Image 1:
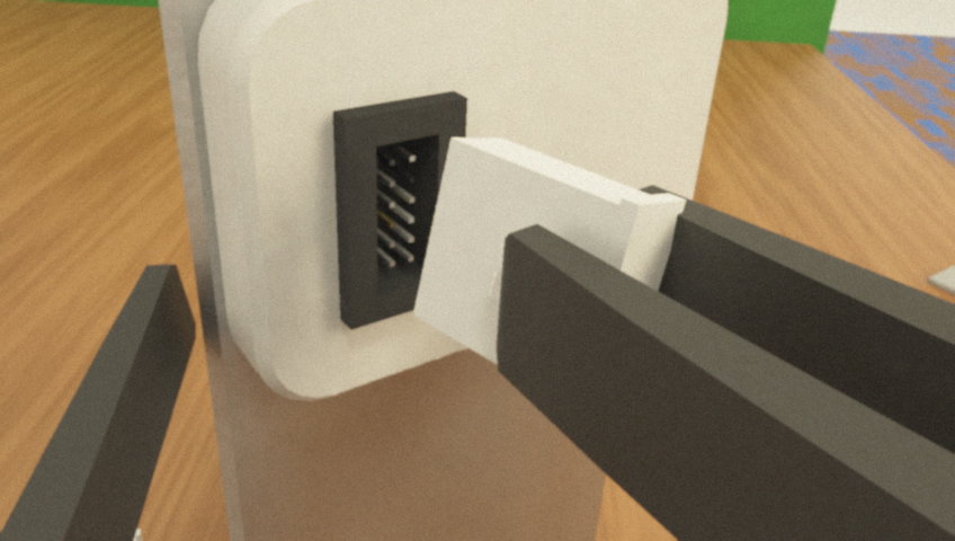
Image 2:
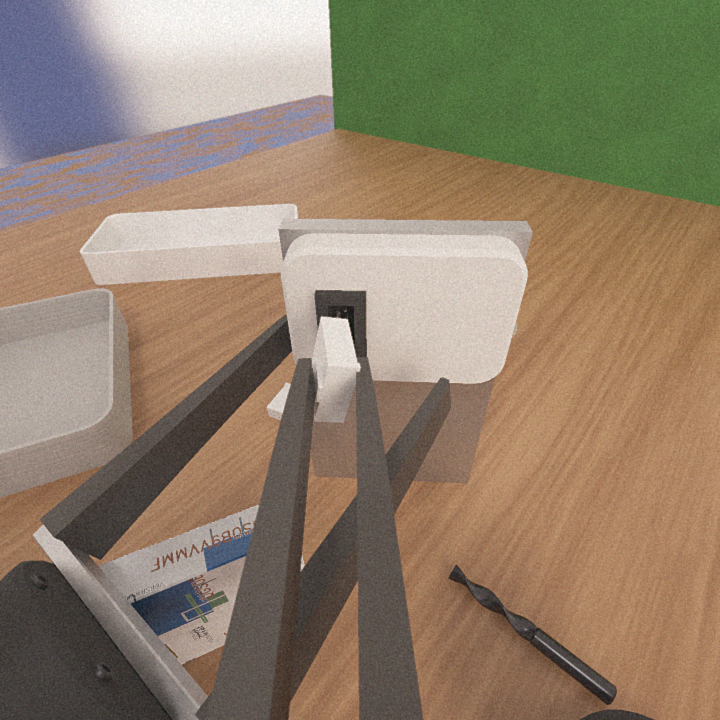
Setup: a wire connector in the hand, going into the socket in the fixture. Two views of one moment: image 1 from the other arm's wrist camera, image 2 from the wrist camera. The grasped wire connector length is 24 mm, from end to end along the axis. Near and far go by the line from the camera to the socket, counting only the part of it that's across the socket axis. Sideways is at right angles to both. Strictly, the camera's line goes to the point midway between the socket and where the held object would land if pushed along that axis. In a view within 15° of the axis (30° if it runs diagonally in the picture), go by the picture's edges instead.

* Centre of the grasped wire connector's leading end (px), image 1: (455, 225)
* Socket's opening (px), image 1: (407, 217)
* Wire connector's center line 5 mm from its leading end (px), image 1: (487, 241)
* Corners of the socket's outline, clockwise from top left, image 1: (376, 146), (439, 133), (435, 278), (377, 295)
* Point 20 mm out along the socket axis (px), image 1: (495, 284)
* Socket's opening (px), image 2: (341, 330)
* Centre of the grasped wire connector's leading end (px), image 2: (328, 343)
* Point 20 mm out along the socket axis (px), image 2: (336, 367)
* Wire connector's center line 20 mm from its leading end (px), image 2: (334, 385)
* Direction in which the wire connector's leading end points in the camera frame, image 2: [-0.15, -0.65, 0.74]
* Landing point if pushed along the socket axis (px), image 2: (333, 316)
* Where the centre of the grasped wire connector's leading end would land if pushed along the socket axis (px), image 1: (389, 178)
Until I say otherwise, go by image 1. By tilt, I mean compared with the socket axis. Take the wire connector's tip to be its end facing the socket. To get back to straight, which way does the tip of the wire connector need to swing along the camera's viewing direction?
Away from the camera
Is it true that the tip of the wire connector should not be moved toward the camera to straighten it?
Yes
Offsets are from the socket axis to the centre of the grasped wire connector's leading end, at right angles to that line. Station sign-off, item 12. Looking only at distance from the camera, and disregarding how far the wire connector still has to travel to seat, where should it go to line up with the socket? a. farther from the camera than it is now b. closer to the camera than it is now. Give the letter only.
a
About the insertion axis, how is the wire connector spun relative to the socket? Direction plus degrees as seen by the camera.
CW 14.2°
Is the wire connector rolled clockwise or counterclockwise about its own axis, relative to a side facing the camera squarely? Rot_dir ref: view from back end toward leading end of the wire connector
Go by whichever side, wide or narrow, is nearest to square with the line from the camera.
Counterclockwise
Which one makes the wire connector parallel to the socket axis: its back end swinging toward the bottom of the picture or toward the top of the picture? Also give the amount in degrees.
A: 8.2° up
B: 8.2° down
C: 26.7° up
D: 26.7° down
B
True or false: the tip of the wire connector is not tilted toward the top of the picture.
True
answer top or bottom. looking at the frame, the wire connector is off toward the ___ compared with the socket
top
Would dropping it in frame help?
Yes
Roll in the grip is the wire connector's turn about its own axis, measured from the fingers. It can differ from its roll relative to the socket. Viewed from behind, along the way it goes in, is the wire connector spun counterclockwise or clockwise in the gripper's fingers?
clockwise
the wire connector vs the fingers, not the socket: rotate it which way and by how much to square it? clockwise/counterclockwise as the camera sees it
counterclockwise, 14.3°
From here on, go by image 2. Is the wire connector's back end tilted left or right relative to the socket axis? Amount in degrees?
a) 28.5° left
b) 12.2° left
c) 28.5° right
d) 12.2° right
d
